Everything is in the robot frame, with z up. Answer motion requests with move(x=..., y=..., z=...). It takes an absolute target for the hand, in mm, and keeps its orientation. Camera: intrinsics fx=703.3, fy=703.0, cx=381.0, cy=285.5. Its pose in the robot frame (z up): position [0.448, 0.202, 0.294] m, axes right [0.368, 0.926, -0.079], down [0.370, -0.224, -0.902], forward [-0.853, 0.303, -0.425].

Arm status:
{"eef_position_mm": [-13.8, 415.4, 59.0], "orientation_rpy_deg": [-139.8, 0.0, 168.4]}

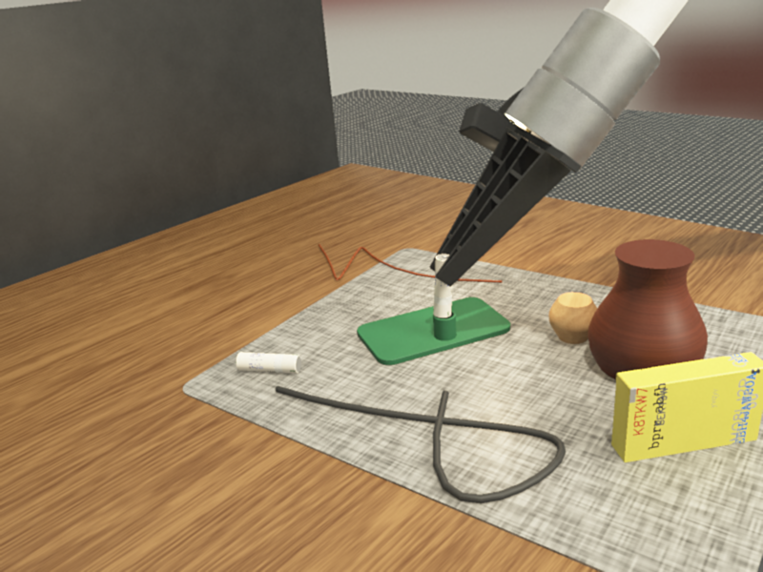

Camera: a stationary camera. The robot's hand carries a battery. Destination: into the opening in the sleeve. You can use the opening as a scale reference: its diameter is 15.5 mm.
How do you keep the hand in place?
move(x=-13.8, y=415.4, z=59.0)
